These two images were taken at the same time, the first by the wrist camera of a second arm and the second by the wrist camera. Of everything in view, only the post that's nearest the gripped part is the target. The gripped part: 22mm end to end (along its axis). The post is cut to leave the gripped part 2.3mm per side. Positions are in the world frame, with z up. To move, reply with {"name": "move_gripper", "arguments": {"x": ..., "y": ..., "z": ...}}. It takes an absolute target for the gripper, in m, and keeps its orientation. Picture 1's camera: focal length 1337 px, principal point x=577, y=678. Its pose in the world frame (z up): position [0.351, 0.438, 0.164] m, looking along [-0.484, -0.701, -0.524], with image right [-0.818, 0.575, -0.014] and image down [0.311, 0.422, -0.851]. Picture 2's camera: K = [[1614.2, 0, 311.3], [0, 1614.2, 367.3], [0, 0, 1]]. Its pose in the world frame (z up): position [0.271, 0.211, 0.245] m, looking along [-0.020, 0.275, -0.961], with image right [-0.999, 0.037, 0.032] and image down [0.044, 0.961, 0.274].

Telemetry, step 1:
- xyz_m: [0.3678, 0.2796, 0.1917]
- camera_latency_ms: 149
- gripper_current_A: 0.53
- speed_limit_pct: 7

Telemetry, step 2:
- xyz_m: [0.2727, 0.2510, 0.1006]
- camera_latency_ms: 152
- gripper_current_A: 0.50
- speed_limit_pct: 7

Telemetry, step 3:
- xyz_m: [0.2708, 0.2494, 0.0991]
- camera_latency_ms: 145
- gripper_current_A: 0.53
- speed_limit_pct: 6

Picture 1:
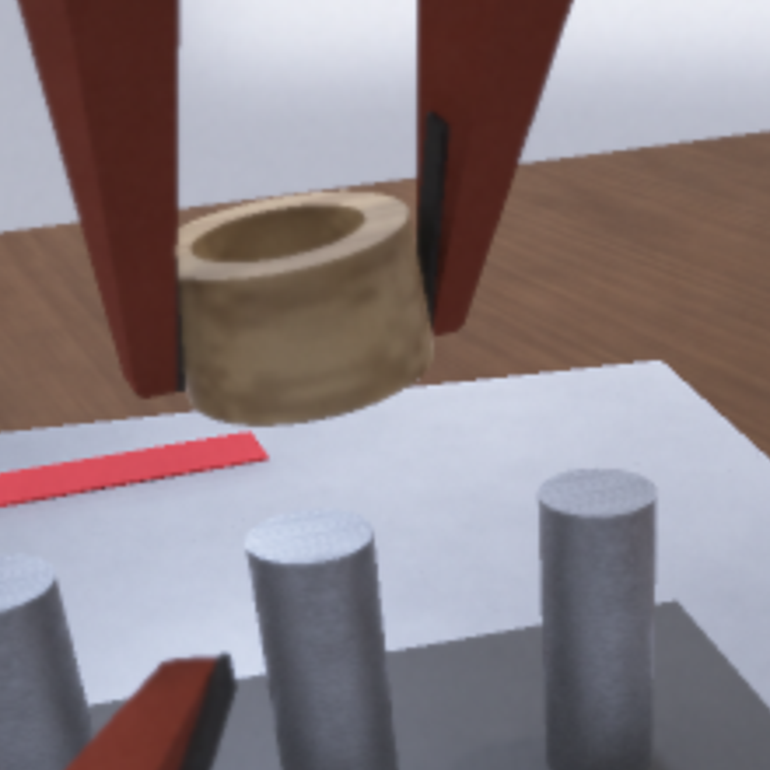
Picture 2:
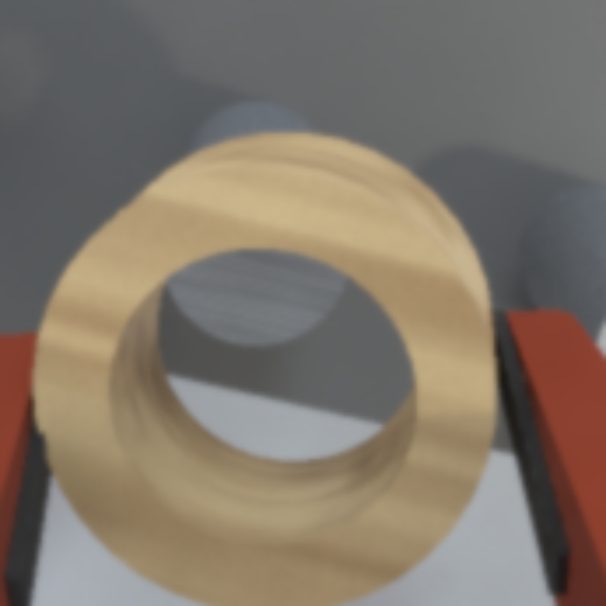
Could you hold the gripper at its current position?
{"name": "move_gripper", "arguments": {"x": 0.2708, "y": 0.2494, "z": 0.0991}}

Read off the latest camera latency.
145 ms
